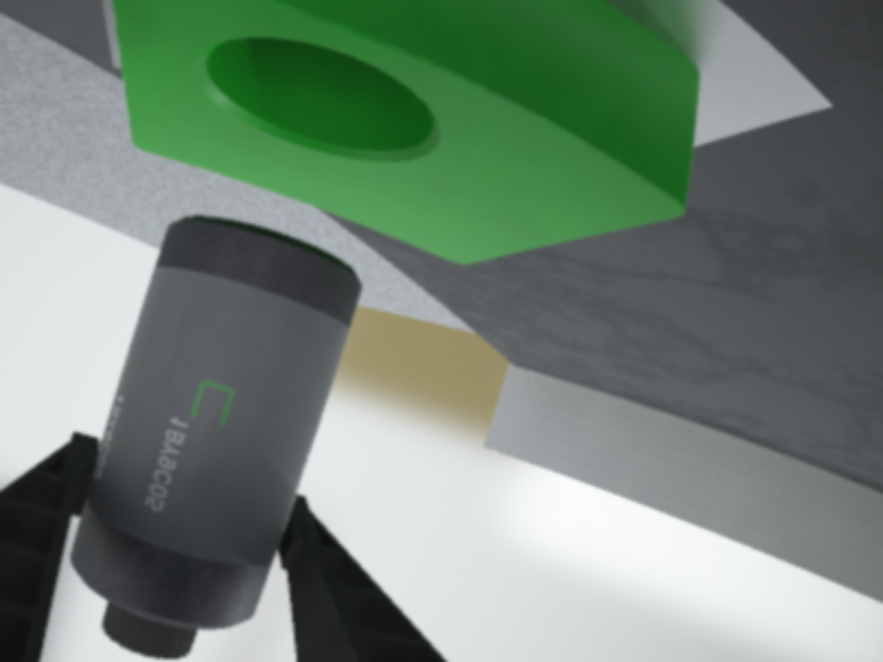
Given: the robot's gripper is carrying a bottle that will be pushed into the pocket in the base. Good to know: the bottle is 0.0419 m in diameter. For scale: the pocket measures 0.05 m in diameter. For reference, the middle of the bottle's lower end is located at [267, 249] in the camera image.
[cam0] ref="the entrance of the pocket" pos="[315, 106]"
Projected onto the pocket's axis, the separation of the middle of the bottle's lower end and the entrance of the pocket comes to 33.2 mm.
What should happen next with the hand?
It's lined up and straight, so slide it straight in.
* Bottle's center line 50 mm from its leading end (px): [195, 478]
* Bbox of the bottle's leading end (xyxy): [180, 215, 355, 279]
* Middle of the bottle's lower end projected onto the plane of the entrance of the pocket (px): [312, 109]
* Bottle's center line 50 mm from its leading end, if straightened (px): [194, 478]
